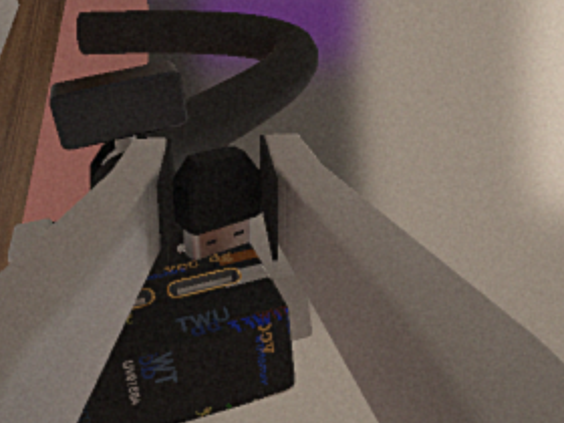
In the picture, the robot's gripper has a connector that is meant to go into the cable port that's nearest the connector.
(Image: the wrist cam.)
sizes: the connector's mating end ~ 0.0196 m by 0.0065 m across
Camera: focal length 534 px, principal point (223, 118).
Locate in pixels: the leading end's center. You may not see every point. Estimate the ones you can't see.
(219, 245)
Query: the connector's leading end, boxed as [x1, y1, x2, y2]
[185, 232, 252, 259]
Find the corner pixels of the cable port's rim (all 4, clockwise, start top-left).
(167, 284), (235, 267), (241, 280), (171, 298)
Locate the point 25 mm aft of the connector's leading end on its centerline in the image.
(216, 159)
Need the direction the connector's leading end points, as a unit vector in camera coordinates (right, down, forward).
[0.03, 0.96, 0.28]
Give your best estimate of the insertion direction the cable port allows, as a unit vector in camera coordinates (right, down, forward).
[0.12, 0.95, 0.30]
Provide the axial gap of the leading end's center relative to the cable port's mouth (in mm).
11 mm
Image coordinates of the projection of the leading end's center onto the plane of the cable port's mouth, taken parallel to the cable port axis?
(223, 279)
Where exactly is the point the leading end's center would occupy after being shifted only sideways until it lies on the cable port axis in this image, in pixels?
(199, 248)
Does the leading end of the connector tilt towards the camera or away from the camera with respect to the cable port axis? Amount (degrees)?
towards, 1°
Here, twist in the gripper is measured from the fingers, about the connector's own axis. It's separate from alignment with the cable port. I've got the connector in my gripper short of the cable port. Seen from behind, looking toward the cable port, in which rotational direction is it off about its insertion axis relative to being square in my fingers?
Counter-clockwise
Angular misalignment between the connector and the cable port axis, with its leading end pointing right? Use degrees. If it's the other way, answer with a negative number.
-5
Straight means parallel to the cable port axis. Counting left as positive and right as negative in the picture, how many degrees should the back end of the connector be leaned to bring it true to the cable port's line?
5°
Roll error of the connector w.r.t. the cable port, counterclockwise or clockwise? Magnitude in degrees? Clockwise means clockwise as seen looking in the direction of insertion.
counterclockwise, 18°
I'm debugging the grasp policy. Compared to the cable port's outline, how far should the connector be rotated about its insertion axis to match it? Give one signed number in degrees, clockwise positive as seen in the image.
18°
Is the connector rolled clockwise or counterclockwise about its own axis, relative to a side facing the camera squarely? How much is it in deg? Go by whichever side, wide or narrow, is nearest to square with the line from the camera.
counterclockwise, 30°
